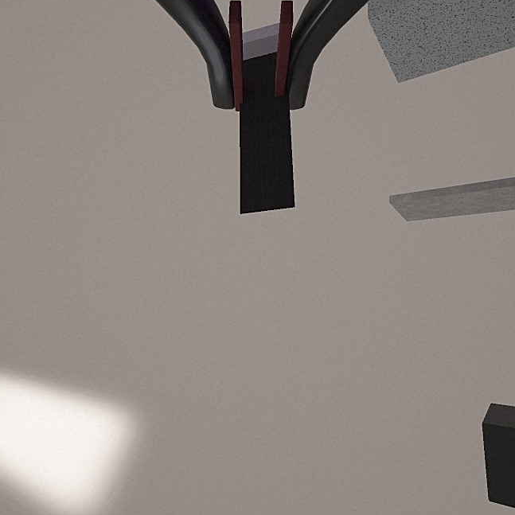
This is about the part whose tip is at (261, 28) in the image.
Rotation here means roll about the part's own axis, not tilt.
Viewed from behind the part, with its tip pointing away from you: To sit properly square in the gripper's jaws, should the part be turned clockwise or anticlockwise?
clockwise
